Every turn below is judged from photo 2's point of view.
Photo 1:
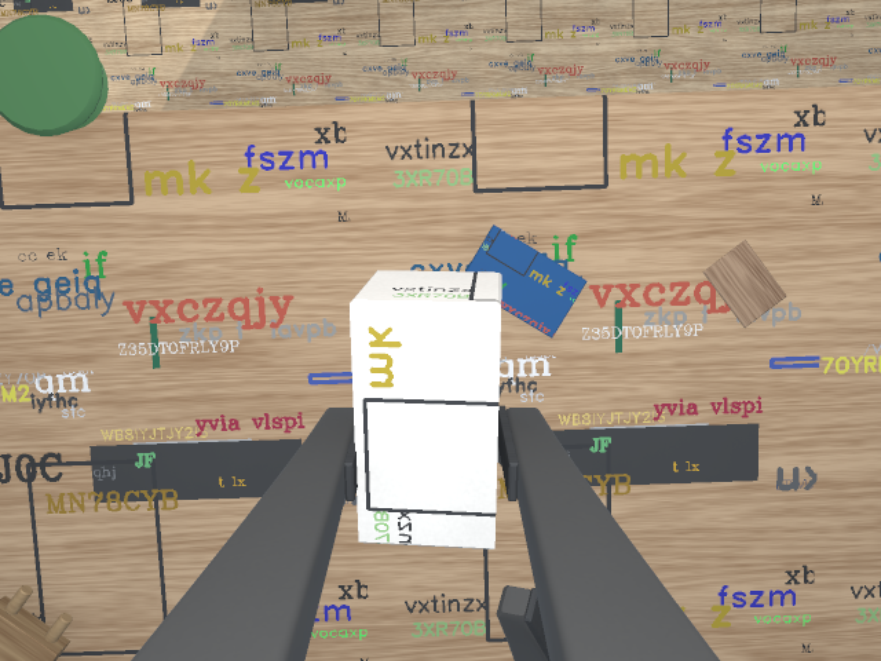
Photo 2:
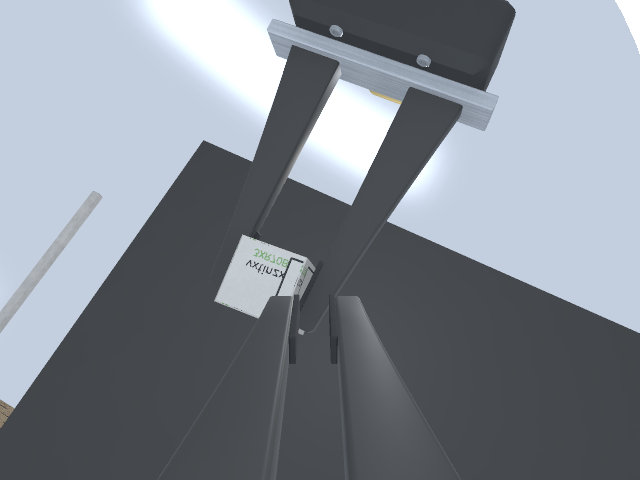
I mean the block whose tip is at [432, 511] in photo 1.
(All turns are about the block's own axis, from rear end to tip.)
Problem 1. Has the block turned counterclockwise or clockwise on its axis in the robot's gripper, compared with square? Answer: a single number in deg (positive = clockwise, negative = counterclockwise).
-5
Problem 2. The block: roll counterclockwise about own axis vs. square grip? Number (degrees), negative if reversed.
+5
